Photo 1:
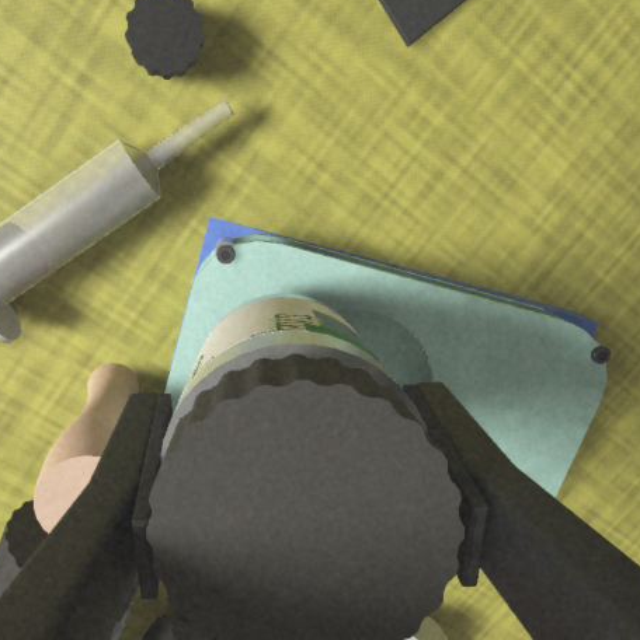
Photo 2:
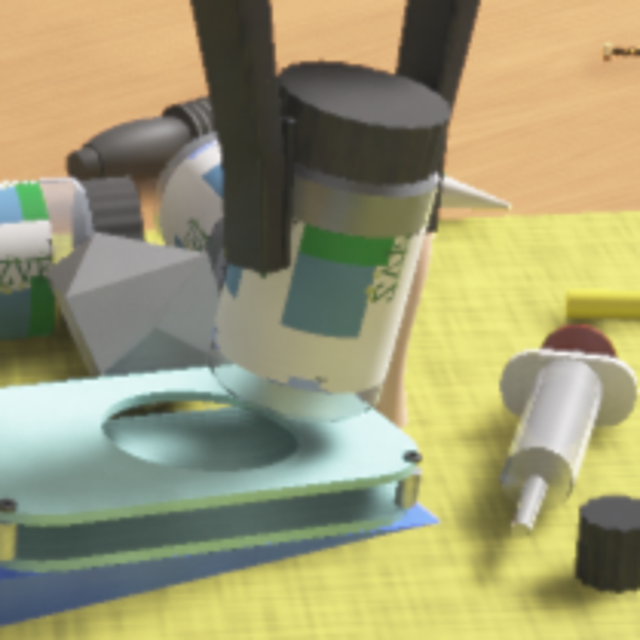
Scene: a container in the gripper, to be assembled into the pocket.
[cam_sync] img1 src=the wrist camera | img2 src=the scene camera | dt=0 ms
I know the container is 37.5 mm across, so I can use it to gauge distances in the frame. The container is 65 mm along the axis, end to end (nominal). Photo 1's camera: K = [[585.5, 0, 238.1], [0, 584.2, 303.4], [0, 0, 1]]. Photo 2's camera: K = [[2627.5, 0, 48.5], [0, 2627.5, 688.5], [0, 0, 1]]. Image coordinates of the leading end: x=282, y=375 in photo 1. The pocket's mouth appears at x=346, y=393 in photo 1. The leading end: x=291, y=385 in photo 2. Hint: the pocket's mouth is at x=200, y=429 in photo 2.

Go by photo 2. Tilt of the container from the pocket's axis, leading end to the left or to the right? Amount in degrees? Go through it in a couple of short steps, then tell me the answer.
Leading end at x=291, y=385
50 mm back along its center line: x=347, y=164
If it were straight, that would be at x=319, y=156
The difference has a component of 28.3 px to the right
At about 4.95 px/mm, that's 28.3 / 4.95 = 5.7 mm
Its tail end leans asin(5.7 / 50) = 7° that way, so its leading end points to the left
Answer: 7° left
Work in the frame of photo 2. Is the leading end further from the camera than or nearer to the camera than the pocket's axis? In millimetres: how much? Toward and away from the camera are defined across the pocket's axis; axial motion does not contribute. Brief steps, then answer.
Photo 2: leading end at x=291, y=385, pocket at x=200, y=429
Photo 1: leading end at x=282, y=375, pocket at x=346, y=393
Let g be the gap along the axis, d the offset away from photo 2's camera, and s the offset to the right in photo 2
s ≈ 18.0 mm
In photo 2 it looks 11.2 mm out along the axis: 0.92 g + 0.39 d - 0.01 s = 11.2
In photo 1 it looks -11.1 mm across the axis (right is positive): -0.94 d - 0.33 s = -11.1
Solving: g = 10.0 mm, d = 5.5 mm
Answer: 5.5 mm further
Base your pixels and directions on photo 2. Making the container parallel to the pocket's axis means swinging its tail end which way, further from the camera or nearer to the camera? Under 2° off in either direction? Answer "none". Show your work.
Leading end at x=291, y=385
50 mm back along its center line: x=347, y=164
If it were straight, that would be at x=319, y=156
The difference has a component of 3.3 px nearer to the camera
At about 1.47 px/mm, that's 3.3 / 1.47 = 2.2 mm
Its tail end leans asin(2.2 / 50) = 3° that way, so its leading end points further from the camera
Answer: Further
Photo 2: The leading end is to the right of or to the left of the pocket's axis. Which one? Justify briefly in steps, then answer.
Leading end at x=291, y=385, pocket at x=200, y=429
Gap along the axis ≈ 10.0 mm
Pushed straight in, it lands at x=285, y=428
Its miss has a component of 84.7 px to the right
Scale that way ≈ 4.69 px/mm
Offset = 84.7 / 4.69 = 18.1 mm
Answer: Right
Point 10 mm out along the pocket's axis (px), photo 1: x=354, y=411
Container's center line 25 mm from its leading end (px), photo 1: x=287, y=413
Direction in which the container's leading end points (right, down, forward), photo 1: [0.04, -0.15, 0.99]
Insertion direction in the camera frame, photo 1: [-0.01, -0.26, 0.97]
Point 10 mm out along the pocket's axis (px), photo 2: x=205, y=386
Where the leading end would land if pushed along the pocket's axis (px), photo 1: x=278, y=359
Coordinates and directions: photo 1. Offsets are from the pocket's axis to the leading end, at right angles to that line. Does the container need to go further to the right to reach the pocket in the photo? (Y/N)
Y
